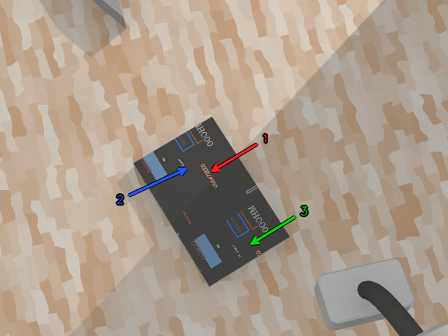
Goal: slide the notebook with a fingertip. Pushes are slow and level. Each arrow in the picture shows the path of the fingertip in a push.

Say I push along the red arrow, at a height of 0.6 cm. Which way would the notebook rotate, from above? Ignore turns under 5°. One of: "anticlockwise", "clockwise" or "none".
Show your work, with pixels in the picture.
The push goes from (256, 144) to (212, 170).
In the picture, it goes mostly left.
The center of mass is at (210, 200).
The push's line passes above the center of mass.
Pushing left, above the center of mass, turns it counterclockwise.
Answer: anticlockwise
